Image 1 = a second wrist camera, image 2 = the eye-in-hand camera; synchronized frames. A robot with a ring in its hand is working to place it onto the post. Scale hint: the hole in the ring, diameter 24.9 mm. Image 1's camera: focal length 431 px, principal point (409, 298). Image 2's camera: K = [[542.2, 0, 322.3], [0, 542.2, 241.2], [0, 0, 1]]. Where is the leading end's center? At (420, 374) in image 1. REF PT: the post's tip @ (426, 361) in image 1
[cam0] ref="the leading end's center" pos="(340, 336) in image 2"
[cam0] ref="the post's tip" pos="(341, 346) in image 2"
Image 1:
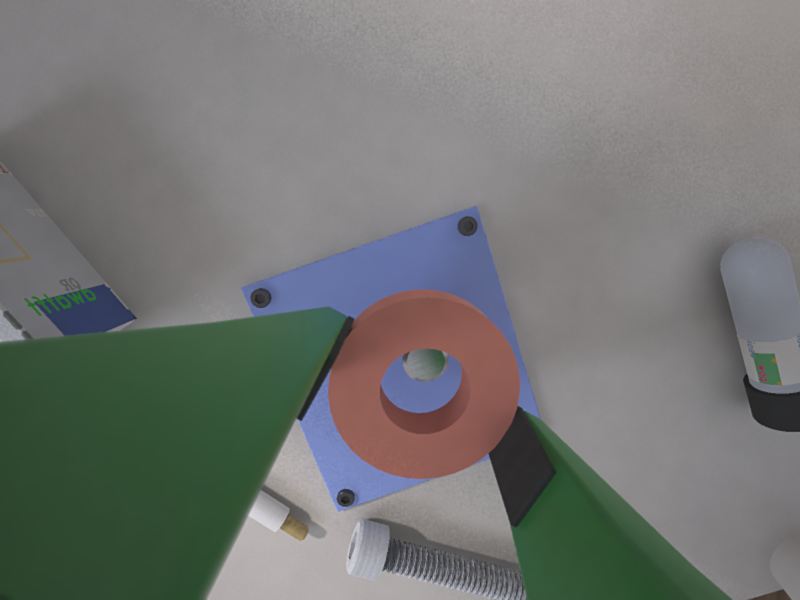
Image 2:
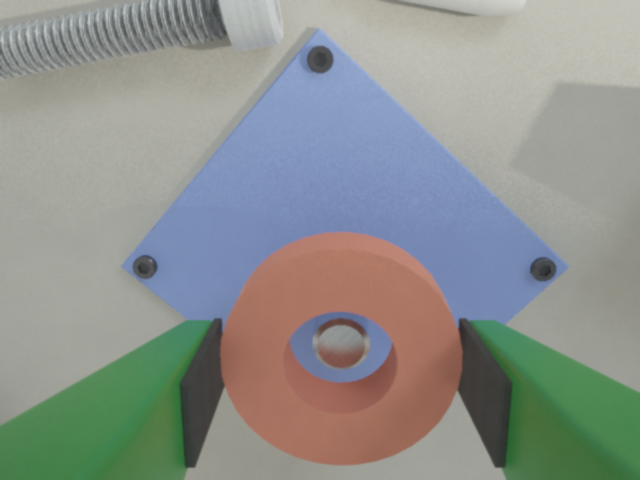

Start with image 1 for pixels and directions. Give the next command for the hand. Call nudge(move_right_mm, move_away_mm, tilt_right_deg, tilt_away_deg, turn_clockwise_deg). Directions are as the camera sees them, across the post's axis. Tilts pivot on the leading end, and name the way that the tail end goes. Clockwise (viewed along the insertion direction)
nudge(2.6, -2.8, 0, 0, 0)
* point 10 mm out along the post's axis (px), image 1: (429, 373)
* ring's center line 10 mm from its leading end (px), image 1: (424, 387)
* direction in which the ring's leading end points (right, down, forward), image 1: [-0.07, -0.19, 0.98]
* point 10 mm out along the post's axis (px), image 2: (340, 367)
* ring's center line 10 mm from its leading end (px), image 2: (340, 357)
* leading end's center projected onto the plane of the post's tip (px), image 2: (340, 332)
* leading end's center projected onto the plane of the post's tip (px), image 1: (420, 372)
